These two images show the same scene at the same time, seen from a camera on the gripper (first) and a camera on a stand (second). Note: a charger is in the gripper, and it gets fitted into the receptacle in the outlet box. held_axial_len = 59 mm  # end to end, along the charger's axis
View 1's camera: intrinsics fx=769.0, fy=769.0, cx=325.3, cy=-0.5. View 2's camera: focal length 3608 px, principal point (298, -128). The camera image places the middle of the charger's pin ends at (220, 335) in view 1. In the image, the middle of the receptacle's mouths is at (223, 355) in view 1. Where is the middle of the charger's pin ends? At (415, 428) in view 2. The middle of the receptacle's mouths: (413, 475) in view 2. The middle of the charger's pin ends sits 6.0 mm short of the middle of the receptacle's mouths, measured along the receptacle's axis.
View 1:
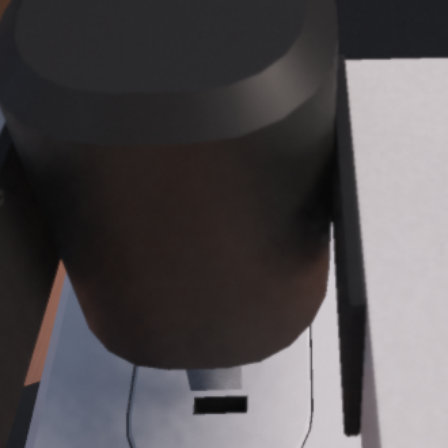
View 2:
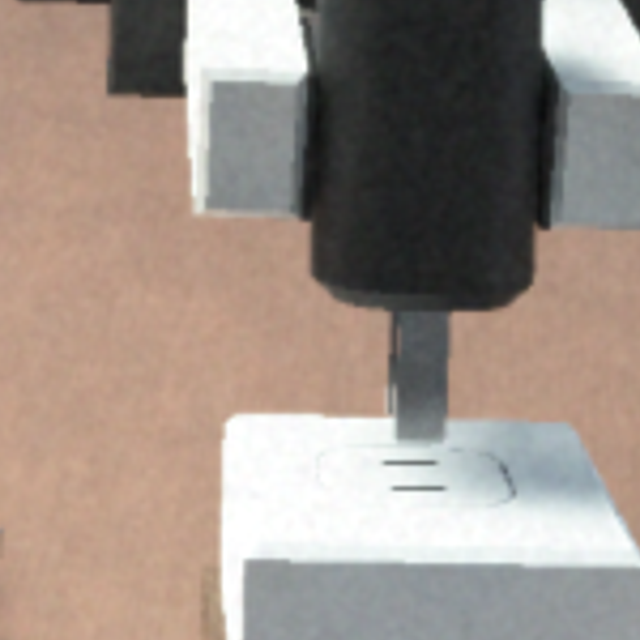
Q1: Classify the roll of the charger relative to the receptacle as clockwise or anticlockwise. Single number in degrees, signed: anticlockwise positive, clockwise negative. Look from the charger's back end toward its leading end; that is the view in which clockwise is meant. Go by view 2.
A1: 0

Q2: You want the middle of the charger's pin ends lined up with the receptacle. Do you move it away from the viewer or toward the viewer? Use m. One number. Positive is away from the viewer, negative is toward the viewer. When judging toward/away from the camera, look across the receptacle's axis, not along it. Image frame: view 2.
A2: 0.0000
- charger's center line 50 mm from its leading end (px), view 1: (177, 72)
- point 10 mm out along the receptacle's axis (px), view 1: (218, 320)
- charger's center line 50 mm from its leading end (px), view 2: (430, 30)
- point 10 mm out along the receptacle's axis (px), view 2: (416, 396)
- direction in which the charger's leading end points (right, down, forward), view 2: [-0.03, 1.00, 0.08]
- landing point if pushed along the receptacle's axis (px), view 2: (413, 475)
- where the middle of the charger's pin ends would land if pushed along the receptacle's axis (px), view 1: (223, 355)
